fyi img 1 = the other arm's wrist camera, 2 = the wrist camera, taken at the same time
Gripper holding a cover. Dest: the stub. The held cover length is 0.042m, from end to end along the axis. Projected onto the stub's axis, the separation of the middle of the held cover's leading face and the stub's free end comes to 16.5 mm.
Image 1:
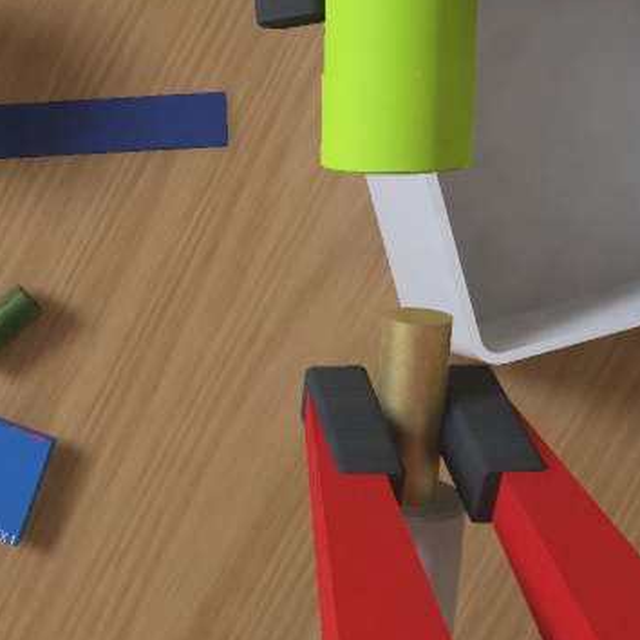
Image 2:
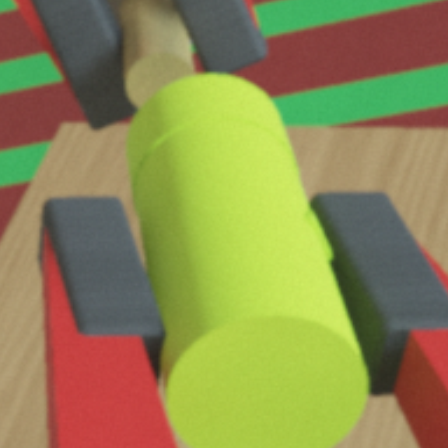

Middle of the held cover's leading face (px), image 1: [395, 165]
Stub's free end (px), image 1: [417, 315]
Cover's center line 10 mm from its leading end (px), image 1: [398, 68]
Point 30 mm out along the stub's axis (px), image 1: [440, 32]
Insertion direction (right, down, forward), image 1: [0.00, 0.95, 0.31]
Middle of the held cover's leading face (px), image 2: [203, 143]
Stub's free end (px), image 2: [160, 83]
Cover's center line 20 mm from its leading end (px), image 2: [228, 245]
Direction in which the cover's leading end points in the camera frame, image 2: [0.09, -0.54, 0.84]
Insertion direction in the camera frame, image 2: [0.13, -0.55, 0.83]
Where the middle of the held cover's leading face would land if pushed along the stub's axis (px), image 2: [192, 73]
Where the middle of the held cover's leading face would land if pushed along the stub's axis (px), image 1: [384, 315]
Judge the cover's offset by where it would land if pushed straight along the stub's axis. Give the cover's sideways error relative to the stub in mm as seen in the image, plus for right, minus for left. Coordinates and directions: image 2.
+3.6 mm
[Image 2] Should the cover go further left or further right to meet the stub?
left
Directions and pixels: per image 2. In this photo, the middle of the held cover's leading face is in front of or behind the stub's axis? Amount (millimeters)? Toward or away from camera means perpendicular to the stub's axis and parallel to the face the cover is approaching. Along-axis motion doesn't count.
0.7 mm in front
